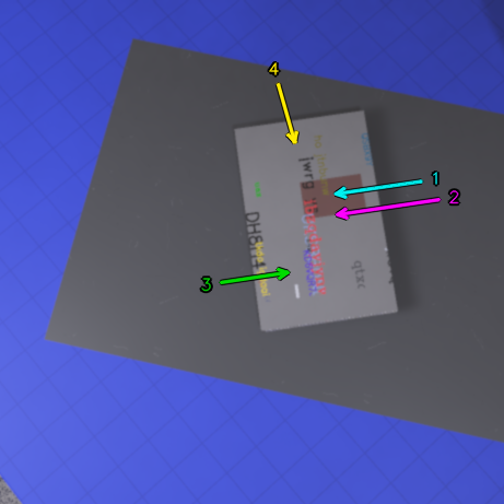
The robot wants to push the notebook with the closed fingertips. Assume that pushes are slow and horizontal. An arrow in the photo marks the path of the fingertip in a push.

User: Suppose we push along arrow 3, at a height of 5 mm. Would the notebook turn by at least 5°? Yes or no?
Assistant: Yes
